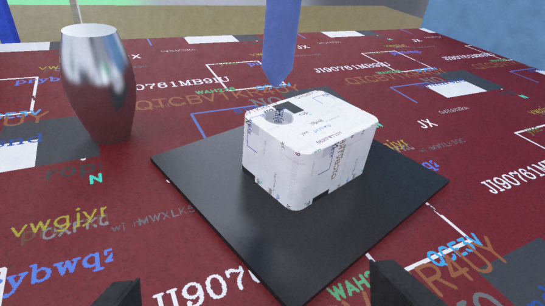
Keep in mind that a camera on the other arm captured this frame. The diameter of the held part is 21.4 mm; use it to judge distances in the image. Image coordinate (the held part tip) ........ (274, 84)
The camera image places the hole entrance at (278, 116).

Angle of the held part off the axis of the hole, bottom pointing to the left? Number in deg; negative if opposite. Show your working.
Bottom at (274, 84)
50 mm back along its center line: (283, 9)
If it were straight, that would be at (282, 9)
The difference has a component of 0.1 px to the right
At about 1.61 px/mm, that's 0.1 / 1.61 = 0.1 mm
Its rear end leans asin(0.1 / 50) = 0° that way
Final answer: 0
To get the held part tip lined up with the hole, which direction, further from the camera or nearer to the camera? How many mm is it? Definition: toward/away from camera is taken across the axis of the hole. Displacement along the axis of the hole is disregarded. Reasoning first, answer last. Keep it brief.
Bottom at (274, 84), hole at (278, 116)
Gap along the axis ≈ 24.4 mm
Pushed straight in, it lands at (271, 115)
Its miss has a component of 0.1 px further from the camera
Scale that way ≈ 0.63 px/mm
Offset = 0.1 / 0.63 = 0.2 mm
Final answer: 0.2 mm nearer
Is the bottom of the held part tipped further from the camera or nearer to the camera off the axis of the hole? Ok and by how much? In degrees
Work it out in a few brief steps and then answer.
If it were straight, the held part would be seen about 67° from end-on
It's seen about 67° from end-on
Its rear end leans 67 - 67 = 0°
Final answer: 0 degrees
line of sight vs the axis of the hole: 62 degrees
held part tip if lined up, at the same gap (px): (282, 85)
